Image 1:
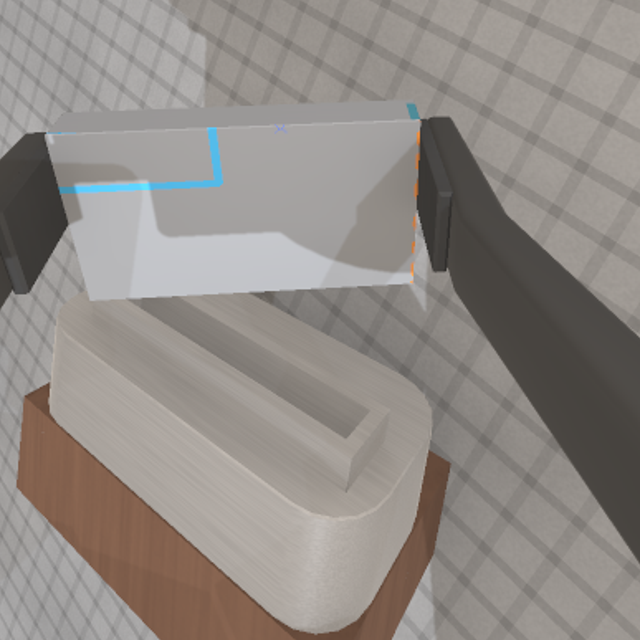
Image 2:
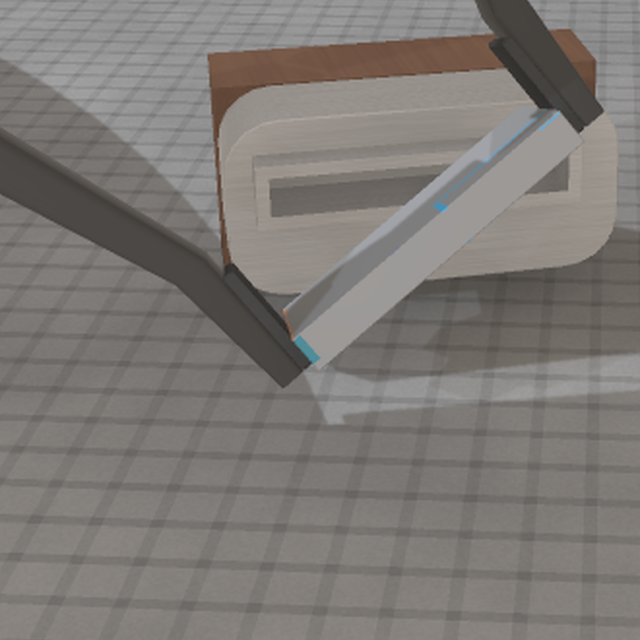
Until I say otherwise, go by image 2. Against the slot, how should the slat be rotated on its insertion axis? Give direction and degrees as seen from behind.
Clockwise 36.0°
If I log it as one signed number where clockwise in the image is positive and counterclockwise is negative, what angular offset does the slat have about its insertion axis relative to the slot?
-36.0°
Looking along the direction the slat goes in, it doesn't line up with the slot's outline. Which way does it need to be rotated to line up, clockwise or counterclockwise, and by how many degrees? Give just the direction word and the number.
clockwise 36.0
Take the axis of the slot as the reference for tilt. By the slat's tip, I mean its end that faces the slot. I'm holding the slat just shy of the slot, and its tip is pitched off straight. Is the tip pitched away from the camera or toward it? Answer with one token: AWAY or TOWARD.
AWAY
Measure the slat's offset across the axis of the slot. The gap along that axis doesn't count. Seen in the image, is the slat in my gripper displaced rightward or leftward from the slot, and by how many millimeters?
Leftward, 4.0 mm
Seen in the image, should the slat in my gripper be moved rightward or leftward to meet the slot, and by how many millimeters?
Rightward, 4.0 mm
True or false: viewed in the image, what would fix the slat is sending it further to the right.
True
